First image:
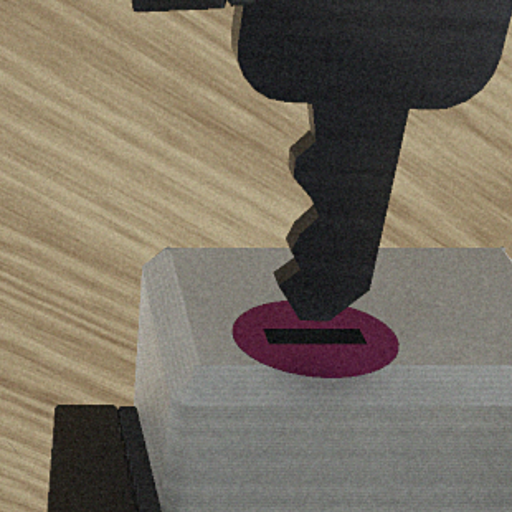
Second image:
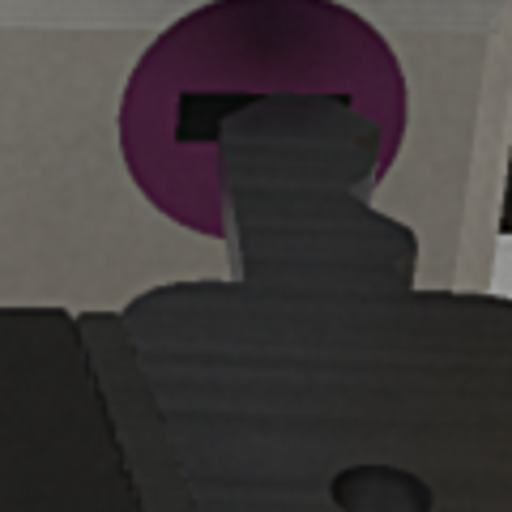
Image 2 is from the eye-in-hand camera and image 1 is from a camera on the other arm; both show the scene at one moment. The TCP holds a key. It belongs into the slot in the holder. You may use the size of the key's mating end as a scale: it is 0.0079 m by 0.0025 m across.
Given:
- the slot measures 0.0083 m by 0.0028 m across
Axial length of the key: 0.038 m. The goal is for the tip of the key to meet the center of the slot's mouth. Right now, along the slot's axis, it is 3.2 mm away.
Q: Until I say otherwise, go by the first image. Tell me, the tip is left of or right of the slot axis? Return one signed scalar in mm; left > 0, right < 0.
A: 1
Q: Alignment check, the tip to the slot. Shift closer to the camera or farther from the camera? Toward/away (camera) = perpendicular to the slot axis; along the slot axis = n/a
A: Farther
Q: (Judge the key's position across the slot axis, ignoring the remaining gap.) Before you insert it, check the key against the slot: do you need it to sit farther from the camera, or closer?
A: Farther
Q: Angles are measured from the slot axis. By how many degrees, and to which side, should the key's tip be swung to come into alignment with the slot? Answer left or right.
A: 3 degrees, right
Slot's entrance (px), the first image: (314, 337)
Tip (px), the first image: (311, 313)
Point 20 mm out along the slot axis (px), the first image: (347, 108)
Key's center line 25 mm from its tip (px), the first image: (371, 8)
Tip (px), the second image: (297, 116)
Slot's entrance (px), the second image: (262, 118)
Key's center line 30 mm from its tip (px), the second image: (366, 477)
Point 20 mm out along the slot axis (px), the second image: (324, 340)
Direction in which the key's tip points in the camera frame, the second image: [0.07, -0.51, 0.86]
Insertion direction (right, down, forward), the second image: [0.02, -0.51, 0.86]
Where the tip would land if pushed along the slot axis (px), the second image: (288, 84)
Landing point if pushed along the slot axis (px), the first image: (306, 347)
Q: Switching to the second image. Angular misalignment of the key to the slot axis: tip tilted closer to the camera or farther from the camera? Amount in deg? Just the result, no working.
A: Farther, 1°
